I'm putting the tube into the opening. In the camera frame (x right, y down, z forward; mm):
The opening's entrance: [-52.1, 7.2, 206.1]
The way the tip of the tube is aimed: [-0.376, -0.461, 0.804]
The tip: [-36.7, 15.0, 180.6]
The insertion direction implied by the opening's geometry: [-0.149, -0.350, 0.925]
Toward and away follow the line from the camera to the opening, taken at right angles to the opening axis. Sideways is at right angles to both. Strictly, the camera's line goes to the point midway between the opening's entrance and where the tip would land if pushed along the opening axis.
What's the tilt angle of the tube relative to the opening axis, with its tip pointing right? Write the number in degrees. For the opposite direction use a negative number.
-15

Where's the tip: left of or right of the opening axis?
Right

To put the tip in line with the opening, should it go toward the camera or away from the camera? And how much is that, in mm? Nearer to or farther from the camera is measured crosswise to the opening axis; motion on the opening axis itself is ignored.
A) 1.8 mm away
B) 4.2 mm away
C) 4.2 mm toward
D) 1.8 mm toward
B

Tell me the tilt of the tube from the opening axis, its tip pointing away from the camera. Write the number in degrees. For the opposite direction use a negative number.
-5
